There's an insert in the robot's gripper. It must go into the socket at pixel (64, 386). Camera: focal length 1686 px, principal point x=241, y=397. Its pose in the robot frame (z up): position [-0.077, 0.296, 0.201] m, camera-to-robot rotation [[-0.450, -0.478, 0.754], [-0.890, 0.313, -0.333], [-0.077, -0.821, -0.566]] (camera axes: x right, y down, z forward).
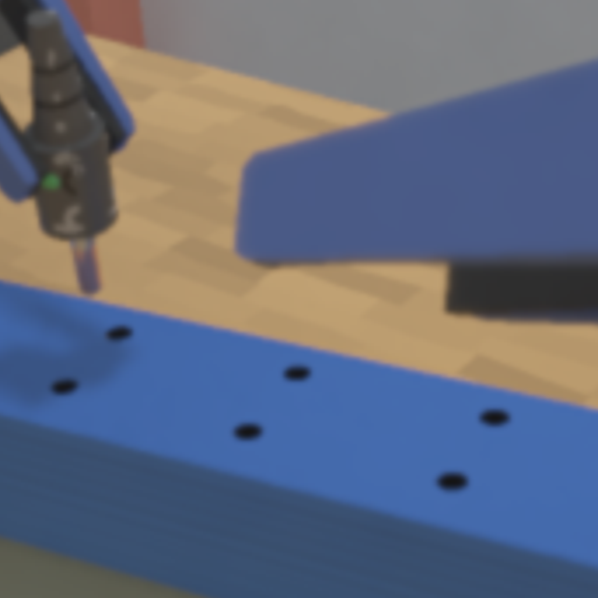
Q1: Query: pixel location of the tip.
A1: x=91, y=288
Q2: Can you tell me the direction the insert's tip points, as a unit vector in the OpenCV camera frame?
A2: [0.09, 0.76, 0.64]
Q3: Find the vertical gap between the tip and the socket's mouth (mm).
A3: 13.6 mm
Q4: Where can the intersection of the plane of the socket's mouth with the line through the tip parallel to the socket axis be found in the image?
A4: x=102, y=365
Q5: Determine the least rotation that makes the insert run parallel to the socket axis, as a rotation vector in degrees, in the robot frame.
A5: [3, 5, 0]
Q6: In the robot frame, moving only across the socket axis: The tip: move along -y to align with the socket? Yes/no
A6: no
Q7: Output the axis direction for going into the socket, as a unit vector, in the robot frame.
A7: [0.00, 0.00, -1.00]
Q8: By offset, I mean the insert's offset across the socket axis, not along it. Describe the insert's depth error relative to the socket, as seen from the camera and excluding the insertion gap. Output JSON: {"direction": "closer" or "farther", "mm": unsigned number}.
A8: {"direction": "farther", "mm": 4.1}
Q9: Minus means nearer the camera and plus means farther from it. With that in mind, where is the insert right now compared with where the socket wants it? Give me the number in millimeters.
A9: +4.1 mm
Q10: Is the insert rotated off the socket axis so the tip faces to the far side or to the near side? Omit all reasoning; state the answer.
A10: far side
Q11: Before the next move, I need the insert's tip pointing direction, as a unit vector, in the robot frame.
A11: [0.08, -0.05, -1.00]
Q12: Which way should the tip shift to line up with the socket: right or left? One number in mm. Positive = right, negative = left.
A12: -6.2
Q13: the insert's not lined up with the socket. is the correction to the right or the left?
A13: to the left
